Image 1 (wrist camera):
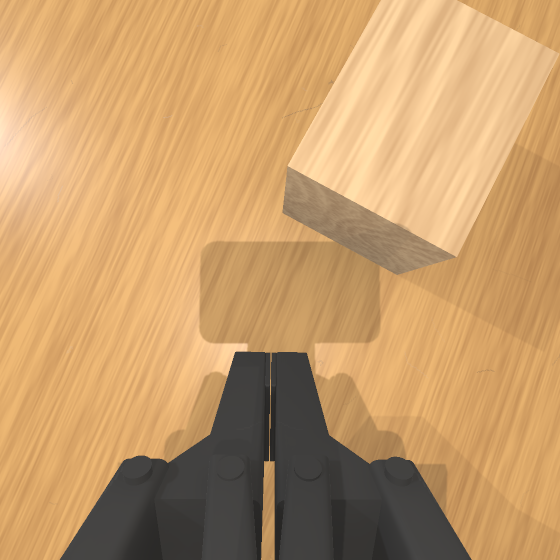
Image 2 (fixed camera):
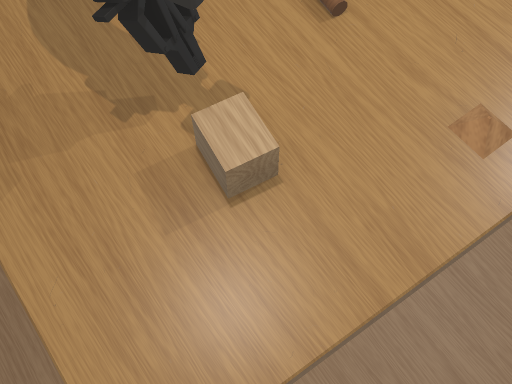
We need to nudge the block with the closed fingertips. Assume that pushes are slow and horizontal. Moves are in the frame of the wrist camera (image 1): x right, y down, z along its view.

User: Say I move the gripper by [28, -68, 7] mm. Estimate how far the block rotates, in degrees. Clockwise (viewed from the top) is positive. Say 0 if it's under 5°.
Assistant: 10

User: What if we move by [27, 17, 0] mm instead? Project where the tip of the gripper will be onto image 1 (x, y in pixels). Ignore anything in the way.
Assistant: [368, 451]
